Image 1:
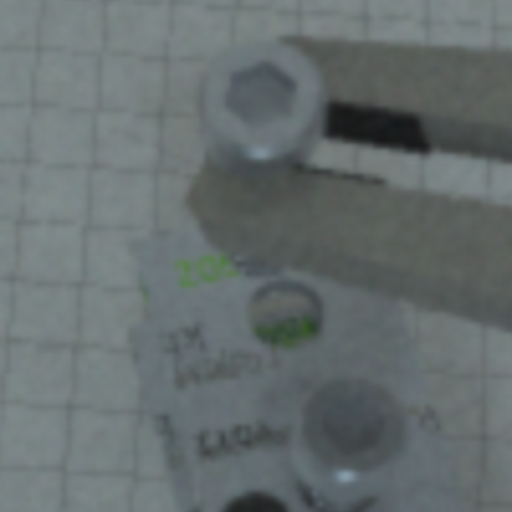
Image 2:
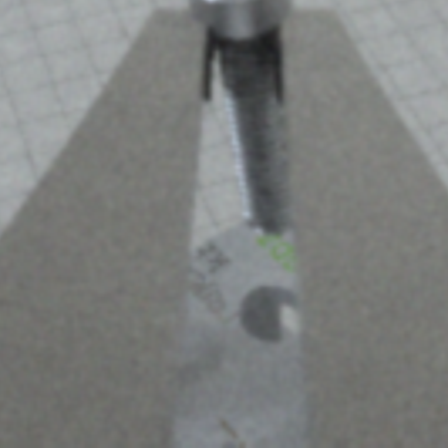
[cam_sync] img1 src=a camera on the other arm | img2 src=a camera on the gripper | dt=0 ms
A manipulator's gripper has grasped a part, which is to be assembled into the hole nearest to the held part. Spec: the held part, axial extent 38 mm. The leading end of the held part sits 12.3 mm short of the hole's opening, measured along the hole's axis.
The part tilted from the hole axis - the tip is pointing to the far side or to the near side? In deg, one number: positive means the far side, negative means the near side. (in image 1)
6
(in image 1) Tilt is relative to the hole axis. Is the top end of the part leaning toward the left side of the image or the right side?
Left side
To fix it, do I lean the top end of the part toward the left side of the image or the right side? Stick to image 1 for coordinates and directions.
Right side
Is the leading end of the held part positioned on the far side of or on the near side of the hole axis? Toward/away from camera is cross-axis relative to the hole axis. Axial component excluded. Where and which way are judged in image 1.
far side
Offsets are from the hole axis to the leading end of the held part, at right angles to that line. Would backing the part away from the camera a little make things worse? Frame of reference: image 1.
Yes
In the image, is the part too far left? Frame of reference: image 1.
Yes
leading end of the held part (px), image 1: [259, 246]
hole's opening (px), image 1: [286, 314]
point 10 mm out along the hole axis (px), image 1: [292, 273]
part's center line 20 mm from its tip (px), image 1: [260, 172]
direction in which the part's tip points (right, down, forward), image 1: [0.05, 0.28, 0.96]
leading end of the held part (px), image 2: [274, 214]
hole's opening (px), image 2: [272, 313]
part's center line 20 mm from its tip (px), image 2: [254, 88]
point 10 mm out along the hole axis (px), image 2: [272, 254]
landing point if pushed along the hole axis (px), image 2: [274, 286]
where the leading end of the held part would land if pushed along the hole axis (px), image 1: [253, 297]
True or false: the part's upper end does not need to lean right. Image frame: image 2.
false
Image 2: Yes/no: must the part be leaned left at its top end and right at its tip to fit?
no
